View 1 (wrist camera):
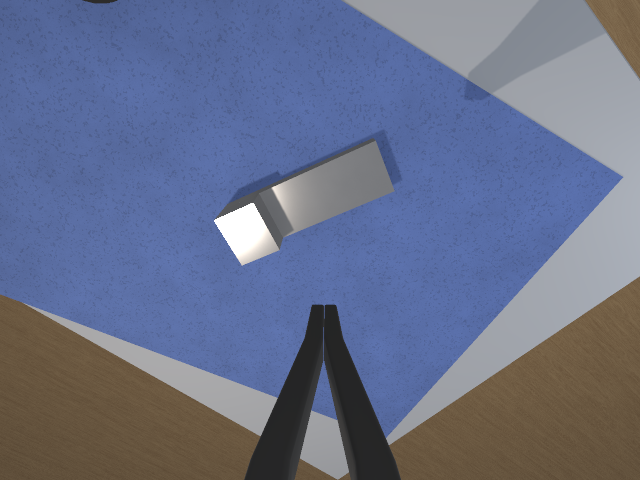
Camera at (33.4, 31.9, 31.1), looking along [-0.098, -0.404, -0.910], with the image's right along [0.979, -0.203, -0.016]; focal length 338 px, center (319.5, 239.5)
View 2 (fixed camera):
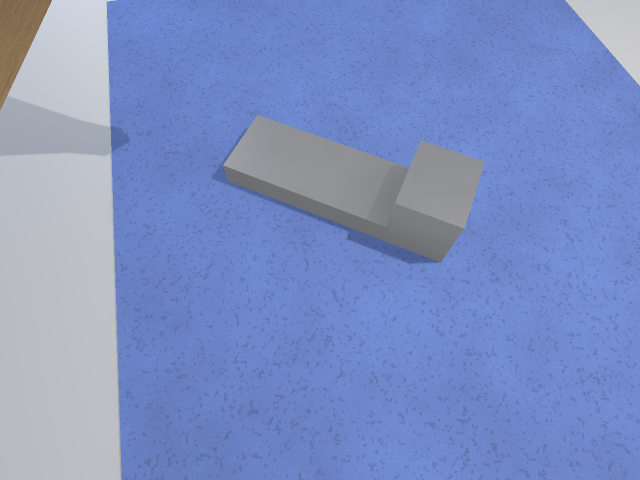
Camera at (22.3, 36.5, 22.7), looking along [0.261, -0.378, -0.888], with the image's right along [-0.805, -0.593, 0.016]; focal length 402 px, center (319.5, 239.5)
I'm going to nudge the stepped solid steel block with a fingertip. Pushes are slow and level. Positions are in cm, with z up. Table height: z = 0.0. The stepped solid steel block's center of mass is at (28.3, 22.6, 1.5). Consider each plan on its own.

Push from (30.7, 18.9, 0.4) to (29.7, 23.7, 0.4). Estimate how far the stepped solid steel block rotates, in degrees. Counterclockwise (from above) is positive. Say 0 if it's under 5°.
30

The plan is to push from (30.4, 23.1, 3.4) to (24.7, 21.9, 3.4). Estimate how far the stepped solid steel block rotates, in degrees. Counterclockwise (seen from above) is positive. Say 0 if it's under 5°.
0

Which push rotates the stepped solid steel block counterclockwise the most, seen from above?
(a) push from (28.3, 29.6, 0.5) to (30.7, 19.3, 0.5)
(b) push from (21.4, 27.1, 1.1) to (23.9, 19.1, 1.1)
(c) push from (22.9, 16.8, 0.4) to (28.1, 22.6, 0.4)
(b)

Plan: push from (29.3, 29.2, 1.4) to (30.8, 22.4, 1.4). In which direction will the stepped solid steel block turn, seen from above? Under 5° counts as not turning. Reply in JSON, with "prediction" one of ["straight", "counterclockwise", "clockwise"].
{"prediction": "clockwise"}

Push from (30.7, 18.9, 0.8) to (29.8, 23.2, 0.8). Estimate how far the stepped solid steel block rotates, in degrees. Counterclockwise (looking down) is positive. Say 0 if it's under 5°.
25

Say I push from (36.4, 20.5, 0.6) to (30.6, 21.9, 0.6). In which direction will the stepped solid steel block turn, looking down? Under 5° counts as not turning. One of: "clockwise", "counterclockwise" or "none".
counterclockwise

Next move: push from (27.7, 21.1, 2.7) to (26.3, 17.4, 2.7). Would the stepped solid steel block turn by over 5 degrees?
No.

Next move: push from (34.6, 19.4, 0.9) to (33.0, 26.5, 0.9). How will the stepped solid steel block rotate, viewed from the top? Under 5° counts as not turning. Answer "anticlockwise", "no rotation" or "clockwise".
anticlockwise

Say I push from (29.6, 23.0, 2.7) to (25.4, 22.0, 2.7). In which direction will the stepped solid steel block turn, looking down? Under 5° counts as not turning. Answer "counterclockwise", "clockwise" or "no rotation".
no rotation

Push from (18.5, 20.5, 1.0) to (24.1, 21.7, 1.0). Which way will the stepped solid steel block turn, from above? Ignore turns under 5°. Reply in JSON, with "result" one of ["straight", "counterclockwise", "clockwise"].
{"result": "straight"}

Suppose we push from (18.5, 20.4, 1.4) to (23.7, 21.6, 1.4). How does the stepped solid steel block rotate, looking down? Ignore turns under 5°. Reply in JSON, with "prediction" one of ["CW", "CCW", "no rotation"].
{"prediction": "no rotation"}
